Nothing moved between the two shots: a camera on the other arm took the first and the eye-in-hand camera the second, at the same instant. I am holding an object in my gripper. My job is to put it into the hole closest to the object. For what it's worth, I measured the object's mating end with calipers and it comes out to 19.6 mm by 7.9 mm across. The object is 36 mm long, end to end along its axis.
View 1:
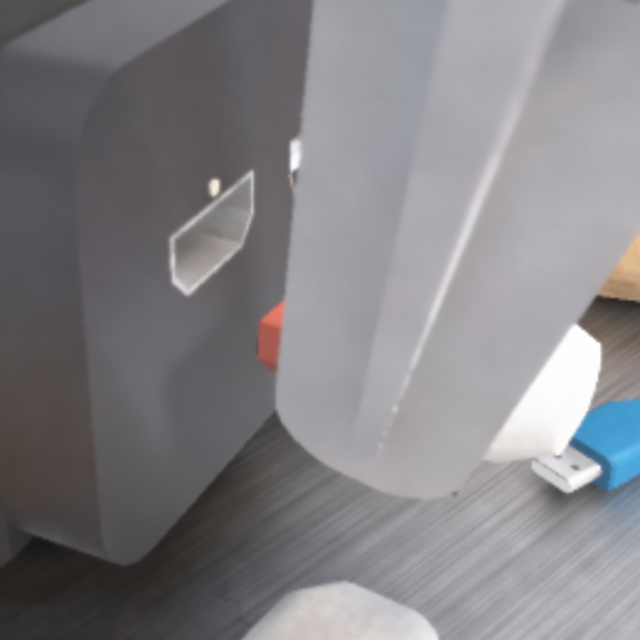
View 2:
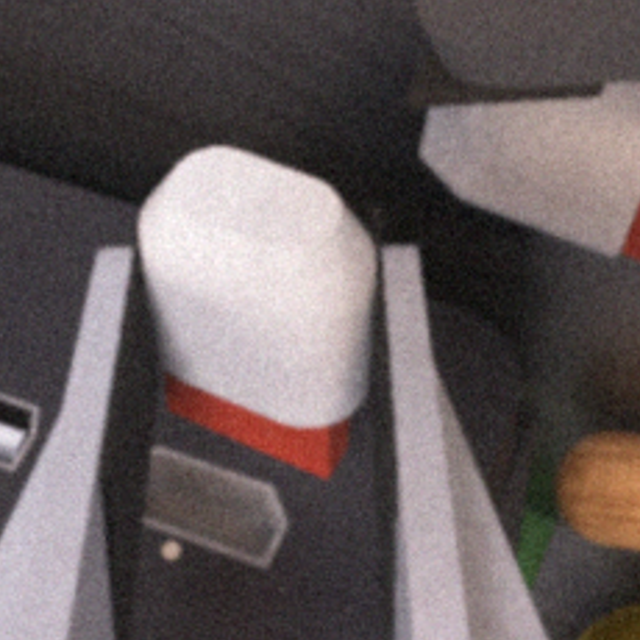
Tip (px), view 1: (293, 318)
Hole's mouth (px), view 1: (214, 236)
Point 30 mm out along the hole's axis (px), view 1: (432, 289)
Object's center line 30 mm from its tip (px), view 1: (528, 384)
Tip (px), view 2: (264, 418)
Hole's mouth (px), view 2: (197, 501)
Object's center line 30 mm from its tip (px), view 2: (256, 239)
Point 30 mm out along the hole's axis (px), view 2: (178, 347)
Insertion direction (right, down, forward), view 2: [0.03, 0.64, 0.77]
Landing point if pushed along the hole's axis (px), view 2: (269, 490)
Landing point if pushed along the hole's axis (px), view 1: (188, 290)
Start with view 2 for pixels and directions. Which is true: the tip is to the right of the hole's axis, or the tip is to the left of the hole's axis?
Right
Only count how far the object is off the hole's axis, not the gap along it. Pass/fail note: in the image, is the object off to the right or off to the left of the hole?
Off to the right
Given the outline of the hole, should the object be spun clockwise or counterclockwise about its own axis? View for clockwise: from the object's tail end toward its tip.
Counterclockwise
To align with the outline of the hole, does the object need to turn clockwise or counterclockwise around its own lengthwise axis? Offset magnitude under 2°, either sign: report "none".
Counterclockwise
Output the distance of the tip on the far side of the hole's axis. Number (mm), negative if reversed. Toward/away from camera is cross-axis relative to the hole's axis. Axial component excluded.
0.5
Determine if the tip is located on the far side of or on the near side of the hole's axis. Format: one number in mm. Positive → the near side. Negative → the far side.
-0.5
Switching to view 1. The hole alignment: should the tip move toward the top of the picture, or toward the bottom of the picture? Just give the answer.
Up
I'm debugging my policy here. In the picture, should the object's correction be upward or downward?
Upward
